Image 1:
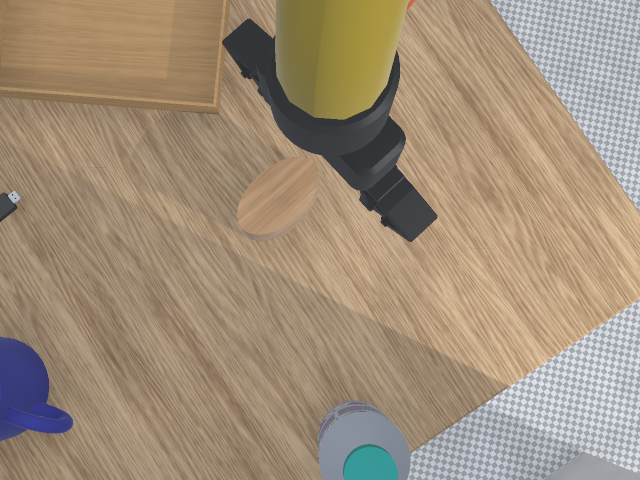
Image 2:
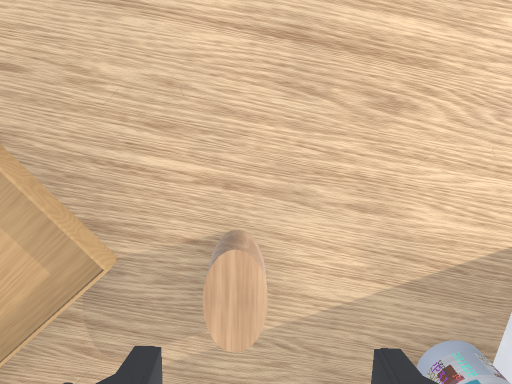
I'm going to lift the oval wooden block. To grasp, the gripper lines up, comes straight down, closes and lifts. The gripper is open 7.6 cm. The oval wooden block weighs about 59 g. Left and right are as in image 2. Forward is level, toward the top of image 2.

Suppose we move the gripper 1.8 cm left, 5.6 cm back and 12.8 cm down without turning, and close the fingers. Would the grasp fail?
No

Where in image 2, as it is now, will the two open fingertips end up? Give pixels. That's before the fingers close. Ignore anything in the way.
(180, 320) and (287, 321)

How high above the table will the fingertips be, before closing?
2.2 cm

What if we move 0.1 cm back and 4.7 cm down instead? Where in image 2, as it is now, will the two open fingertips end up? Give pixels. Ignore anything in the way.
(183, 305) and (342, 306)

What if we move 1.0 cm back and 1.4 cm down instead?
(171, 367) and (360, 368)

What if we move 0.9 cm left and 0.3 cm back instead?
(138, 375) and (346, 377)

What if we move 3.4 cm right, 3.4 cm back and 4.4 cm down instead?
(254, 370) and (408, 371)

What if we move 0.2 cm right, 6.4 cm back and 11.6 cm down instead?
(207, 338) and (317, 339)
